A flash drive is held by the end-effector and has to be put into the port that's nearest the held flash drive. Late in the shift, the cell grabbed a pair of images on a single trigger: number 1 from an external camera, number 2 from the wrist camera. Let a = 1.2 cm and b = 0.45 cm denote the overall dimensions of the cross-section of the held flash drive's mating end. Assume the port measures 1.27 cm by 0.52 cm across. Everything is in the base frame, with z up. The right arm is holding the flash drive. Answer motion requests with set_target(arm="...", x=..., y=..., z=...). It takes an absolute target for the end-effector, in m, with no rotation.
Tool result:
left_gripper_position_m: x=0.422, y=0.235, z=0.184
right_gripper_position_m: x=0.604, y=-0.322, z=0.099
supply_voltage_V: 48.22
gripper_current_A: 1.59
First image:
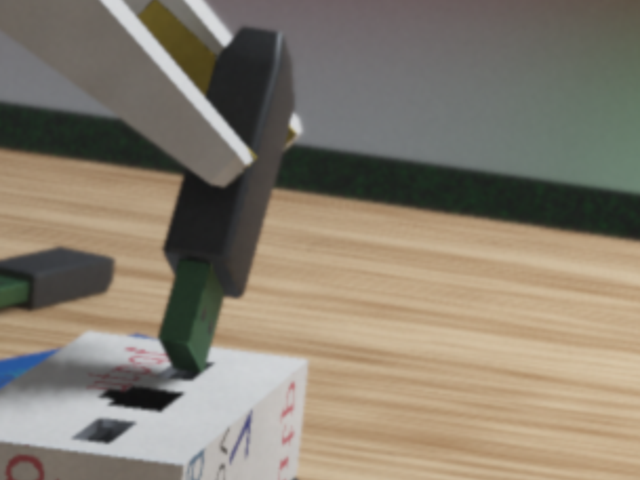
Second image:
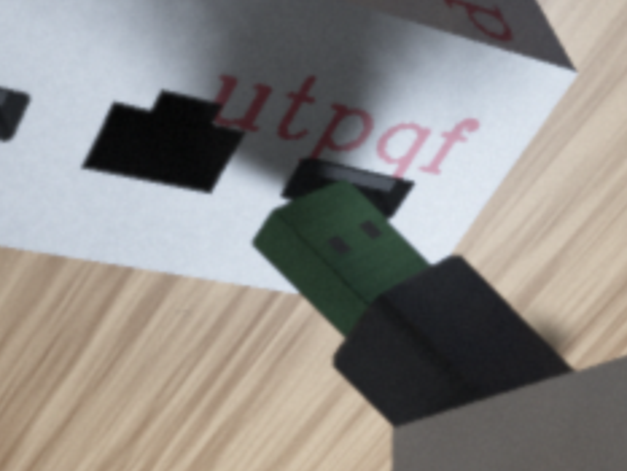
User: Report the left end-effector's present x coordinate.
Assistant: 0.422 m

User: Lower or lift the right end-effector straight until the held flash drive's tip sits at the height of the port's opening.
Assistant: set_target(arm="right", x=0.604, y=-0.322, z=0.096)
